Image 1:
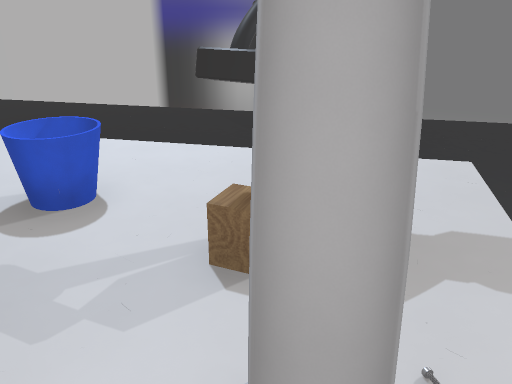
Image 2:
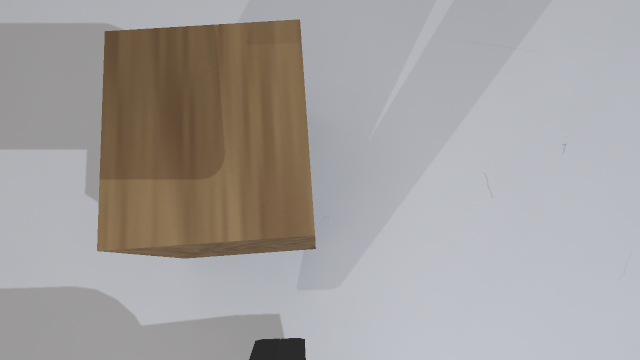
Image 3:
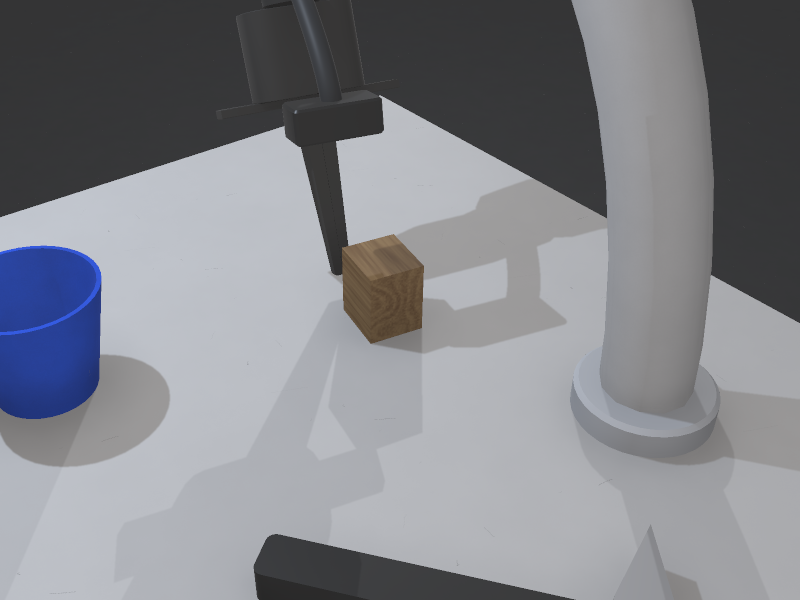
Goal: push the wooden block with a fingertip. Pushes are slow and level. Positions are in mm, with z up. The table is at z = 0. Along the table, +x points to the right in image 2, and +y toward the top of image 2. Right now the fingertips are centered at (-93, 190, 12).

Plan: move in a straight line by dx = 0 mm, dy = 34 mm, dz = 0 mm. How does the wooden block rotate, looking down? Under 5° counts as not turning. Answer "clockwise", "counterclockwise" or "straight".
counterclockwise

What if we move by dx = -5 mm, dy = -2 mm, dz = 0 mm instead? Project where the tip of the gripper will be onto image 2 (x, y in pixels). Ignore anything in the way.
(263, 358)
